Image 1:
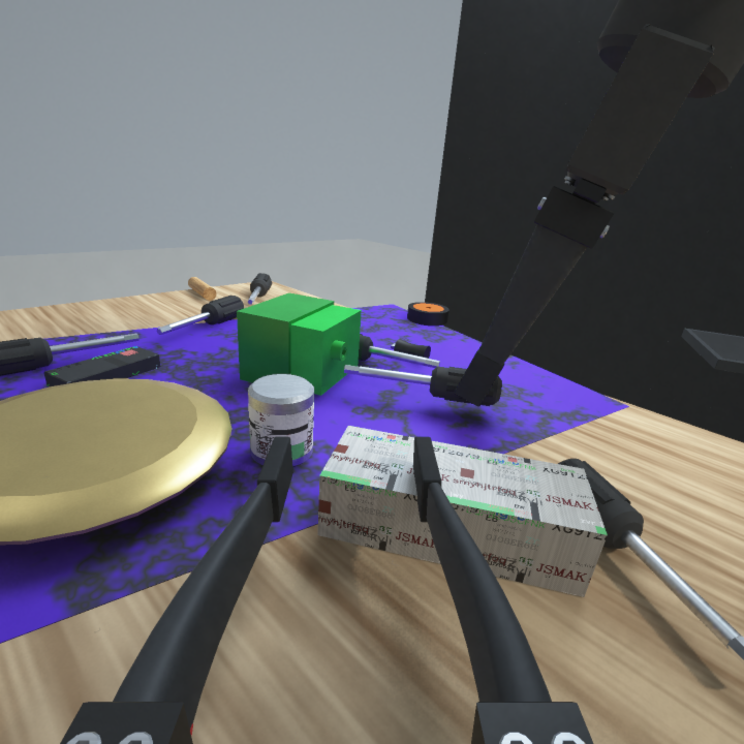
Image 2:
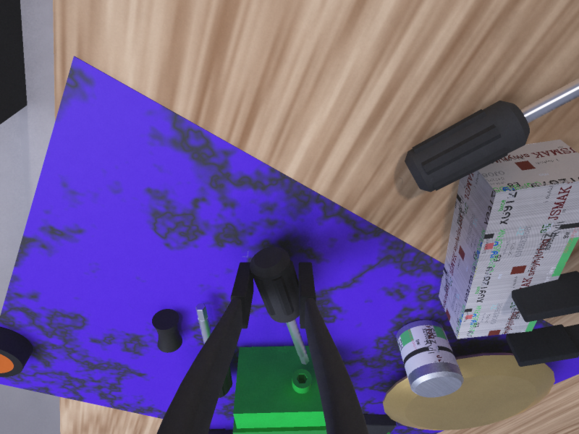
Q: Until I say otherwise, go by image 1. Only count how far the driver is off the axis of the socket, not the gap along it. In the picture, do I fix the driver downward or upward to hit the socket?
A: Fix it upward in the picture.
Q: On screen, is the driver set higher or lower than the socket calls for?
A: lower
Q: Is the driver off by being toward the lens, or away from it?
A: Away from the lens, 1.9 mm.
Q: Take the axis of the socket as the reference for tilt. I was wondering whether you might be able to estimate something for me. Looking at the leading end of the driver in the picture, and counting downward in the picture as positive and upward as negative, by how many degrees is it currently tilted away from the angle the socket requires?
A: +4.8°
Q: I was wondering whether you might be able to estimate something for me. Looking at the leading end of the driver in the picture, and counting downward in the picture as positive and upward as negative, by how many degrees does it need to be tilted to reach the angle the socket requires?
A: -4.8°
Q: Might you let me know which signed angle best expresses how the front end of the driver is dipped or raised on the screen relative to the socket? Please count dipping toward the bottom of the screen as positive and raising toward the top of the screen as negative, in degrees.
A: +4.8°
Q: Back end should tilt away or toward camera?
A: toward
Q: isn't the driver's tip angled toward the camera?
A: yes
